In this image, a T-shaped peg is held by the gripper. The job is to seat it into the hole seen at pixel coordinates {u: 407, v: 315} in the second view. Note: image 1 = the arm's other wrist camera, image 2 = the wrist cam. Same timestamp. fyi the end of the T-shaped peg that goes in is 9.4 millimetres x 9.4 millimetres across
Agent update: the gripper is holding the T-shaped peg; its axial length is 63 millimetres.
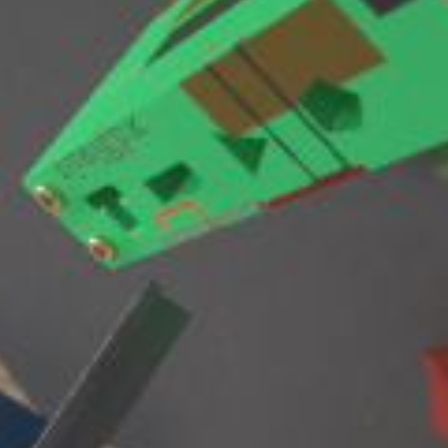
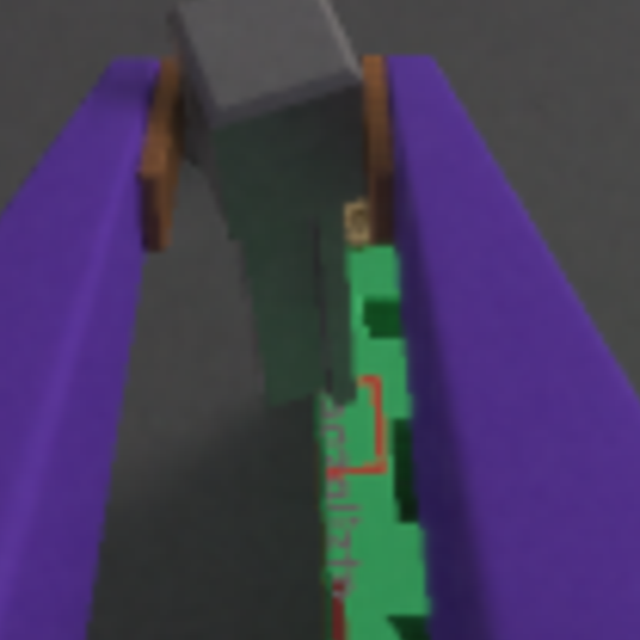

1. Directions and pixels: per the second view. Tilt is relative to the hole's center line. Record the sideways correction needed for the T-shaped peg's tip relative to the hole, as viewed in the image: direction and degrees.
Left, 3°

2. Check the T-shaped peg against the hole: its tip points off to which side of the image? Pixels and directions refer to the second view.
Right

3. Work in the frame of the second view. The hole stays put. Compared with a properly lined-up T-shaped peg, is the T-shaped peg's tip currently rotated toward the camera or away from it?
The tip is rotated 3° toward the camera.

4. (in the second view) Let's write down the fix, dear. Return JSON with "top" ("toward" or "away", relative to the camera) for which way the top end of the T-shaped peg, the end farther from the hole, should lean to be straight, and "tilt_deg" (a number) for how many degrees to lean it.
{"top": "toward", "tilt_deg": 3}

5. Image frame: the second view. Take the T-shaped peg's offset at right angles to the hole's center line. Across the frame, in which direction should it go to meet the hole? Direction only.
right

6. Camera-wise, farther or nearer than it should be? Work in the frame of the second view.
Nearer

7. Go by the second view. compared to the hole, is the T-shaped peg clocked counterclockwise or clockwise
counterclockwise

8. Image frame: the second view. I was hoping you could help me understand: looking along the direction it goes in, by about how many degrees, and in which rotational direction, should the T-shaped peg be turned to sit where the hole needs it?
17° clockwise
